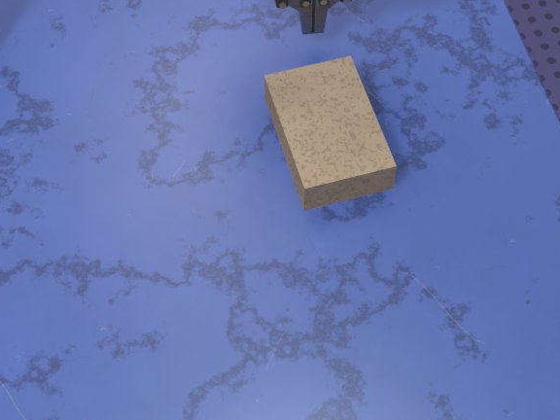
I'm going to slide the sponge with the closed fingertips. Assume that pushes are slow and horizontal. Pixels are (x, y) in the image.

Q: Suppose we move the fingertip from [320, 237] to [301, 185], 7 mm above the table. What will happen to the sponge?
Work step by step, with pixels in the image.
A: In the image, it goes mostly up.
The center of mass is at [327, 131]. Projected to the push's height, it's at [327, 136].
The push's line passes left of the center of mass.
Pushing up, left of the center of mass, turns it clockwise.
Answer: It slides, and turns clockwise by about 10° (seen from above).
